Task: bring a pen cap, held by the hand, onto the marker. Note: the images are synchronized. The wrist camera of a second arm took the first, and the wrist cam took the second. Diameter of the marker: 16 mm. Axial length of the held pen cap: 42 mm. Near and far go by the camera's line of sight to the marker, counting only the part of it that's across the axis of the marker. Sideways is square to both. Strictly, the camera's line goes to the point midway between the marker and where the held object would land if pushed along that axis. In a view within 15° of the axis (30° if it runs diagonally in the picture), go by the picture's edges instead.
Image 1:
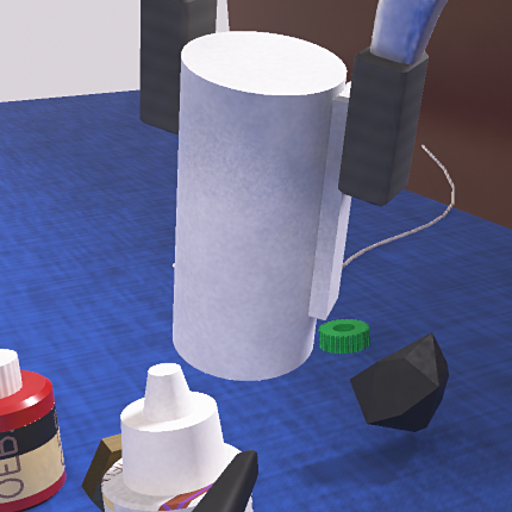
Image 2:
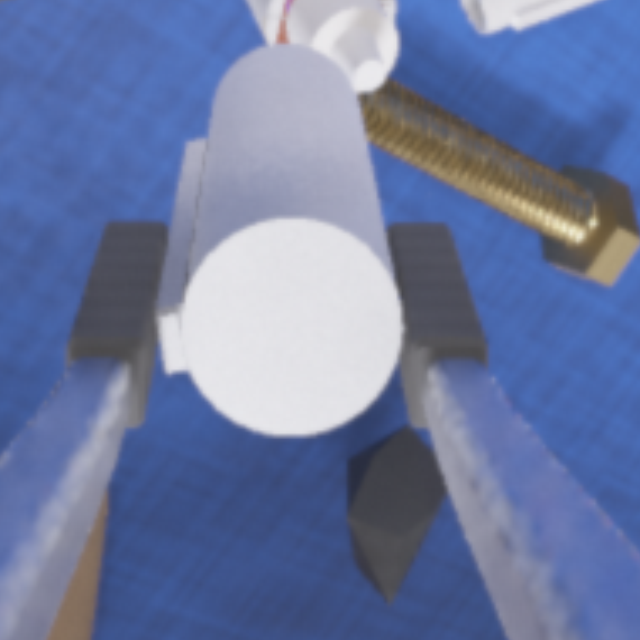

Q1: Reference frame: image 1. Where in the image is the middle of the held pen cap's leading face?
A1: (243, 338)
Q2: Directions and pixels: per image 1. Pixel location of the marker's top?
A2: (164, 369)
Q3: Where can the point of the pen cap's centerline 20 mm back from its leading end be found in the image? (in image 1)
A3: (253, 219)
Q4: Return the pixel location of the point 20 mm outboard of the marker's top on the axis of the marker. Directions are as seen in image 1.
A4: (150, 243)
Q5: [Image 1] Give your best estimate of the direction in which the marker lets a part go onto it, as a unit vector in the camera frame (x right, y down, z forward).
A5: [0.02, 0.95, 0.32]
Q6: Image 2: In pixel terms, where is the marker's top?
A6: (369, 75)
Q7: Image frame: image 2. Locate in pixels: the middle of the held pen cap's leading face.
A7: (286, 115)
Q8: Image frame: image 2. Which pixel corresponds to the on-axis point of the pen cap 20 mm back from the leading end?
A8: (288, 194)
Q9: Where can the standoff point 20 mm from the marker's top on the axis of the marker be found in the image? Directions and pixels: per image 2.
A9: (425, 161)
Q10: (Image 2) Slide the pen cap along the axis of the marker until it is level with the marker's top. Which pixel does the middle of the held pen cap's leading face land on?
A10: (272, 86)
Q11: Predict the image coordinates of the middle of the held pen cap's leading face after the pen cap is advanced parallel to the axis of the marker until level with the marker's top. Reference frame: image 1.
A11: (247, 383)
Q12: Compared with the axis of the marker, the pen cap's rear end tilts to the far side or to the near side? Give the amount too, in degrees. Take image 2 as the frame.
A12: 15° to the near side
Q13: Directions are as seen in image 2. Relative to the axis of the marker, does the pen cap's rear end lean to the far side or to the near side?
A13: Near side
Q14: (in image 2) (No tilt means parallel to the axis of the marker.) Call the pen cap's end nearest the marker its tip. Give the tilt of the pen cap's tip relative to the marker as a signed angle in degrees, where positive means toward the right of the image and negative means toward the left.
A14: +9°
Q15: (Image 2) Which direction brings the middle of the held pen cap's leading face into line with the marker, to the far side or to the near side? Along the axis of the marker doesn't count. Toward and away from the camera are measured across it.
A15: Far side
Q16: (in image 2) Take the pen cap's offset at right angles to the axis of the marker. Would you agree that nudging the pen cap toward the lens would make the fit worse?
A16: Yes
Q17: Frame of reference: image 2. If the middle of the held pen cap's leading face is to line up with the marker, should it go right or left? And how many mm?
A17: 13.0 mm right
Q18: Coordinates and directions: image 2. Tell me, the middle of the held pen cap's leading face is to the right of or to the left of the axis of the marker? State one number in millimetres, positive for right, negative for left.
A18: -13.0
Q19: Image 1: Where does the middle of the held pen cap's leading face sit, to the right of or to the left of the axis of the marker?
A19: Right
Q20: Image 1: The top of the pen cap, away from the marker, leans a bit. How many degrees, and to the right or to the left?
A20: 7° to the right
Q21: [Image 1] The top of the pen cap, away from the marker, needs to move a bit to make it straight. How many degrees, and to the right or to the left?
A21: 7° to the left
